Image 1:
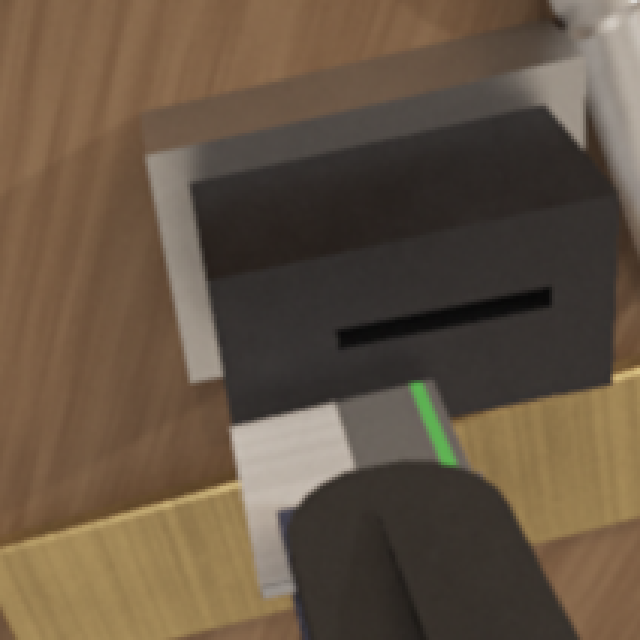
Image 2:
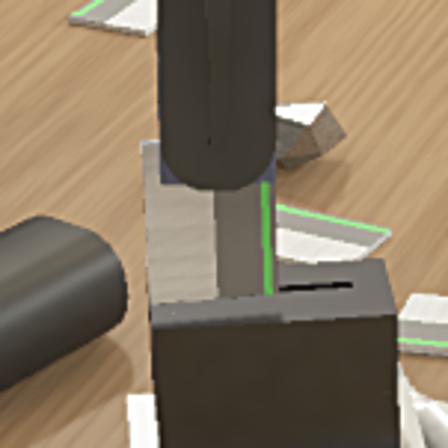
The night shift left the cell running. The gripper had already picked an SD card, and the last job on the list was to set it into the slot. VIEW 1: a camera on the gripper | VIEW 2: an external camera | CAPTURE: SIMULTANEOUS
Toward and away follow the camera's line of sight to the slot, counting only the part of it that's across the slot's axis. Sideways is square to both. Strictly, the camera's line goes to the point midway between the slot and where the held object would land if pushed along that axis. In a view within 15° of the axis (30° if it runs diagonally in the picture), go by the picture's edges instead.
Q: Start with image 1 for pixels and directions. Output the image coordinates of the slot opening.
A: (443, 318)

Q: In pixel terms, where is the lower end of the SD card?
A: (331, 410)

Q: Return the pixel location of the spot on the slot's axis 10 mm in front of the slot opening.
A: (463, 360)

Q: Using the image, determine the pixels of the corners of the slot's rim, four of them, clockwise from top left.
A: (336, 329), (552, 285), (552, 306), (338, 350)

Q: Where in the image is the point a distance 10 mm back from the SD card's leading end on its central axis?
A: (344, 453)

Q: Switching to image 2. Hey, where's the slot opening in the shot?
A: (287, 288)

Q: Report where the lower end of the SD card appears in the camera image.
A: (214, 297)

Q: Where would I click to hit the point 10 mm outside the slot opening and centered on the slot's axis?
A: (286, 240)

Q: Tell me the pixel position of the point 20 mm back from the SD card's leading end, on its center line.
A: (209, 198)

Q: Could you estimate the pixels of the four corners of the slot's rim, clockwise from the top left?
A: (222, 289), (351, 281), (353, 287), (223, 295)

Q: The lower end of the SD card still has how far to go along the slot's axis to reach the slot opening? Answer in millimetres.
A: 2.9 mm

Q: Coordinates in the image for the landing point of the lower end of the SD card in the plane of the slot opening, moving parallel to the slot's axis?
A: (214, 311)

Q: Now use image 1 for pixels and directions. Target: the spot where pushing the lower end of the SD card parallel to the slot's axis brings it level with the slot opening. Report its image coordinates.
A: (327, 398)

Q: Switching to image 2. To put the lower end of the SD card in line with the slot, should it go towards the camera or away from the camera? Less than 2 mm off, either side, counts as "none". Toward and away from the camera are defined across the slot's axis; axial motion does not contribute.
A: Away

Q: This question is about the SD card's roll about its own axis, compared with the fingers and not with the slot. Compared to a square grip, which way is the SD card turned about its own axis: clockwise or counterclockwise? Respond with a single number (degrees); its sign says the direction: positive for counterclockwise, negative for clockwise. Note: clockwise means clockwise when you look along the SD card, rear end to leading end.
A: 4

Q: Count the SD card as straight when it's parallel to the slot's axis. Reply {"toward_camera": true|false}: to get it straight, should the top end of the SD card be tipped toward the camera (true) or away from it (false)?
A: {"toward_camera": true}

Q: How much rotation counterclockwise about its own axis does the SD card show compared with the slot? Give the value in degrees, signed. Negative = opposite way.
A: 3

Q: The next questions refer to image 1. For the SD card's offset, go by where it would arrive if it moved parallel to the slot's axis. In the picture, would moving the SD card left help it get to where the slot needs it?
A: No

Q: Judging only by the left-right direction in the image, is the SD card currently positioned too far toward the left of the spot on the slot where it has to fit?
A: Yes
